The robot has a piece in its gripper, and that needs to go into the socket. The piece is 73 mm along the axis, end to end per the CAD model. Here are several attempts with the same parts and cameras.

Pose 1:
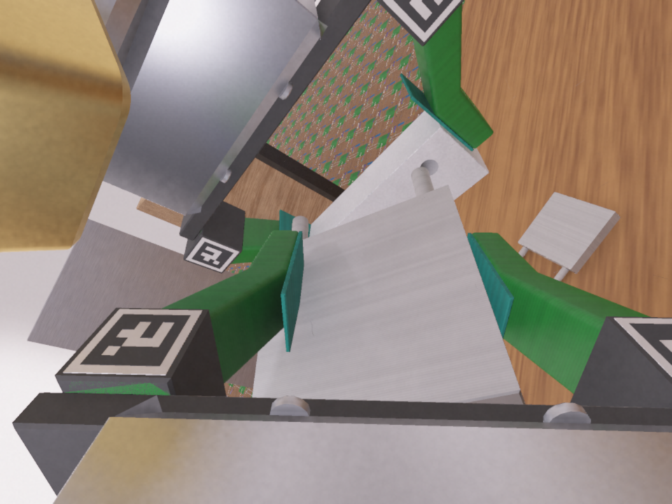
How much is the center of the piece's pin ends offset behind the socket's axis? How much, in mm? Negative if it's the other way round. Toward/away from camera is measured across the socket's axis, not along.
-10

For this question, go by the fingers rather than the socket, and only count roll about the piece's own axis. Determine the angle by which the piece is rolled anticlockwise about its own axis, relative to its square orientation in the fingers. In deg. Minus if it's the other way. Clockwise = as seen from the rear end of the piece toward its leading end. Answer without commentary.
26

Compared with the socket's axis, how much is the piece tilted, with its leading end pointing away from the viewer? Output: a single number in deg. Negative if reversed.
-6
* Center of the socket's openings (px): (383, 208)
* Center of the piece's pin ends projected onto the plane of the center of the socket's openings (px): (356, 187)

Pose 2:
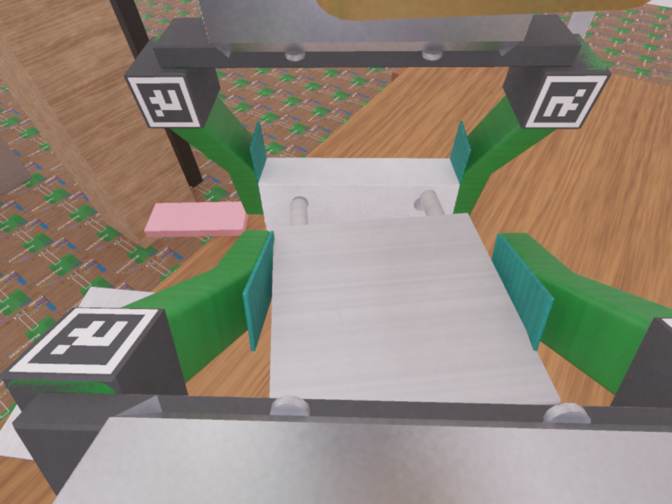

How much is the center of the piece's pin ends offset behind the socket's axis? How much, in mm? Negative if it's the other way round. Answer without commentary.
-6

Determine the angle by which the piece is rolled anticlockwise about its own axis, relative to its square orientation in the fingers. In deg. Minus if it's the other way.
0

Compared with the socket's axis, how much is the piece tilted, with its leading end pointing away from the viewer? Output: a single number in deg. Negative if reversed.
-5
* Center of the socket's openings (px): (360, 203)
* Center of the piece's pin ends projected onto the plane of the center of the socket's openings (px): (363, 189)

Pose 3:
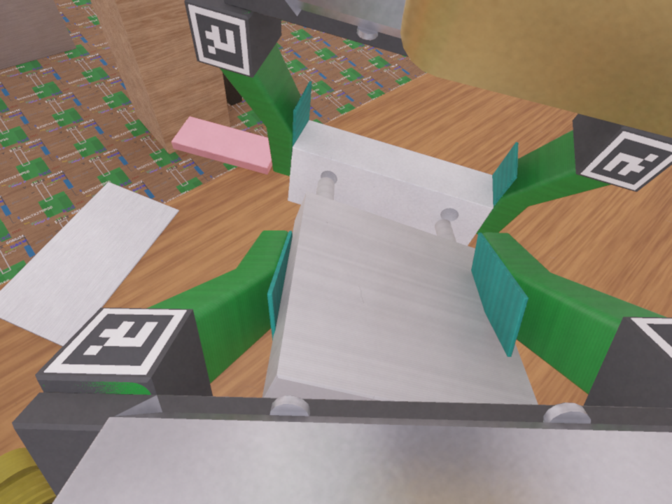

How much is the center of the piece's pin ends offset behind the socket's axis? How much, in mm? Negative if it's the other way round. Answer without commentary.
0

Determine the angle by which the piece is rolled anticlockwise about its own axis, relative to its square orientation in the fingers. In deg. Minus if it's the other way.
-22

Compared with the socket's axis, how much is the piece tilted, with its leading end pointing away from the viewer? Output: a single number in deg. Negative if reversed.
7
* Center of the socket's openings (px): (388, 196)
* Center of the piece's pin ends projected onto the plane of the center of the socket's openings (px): (388, 196)
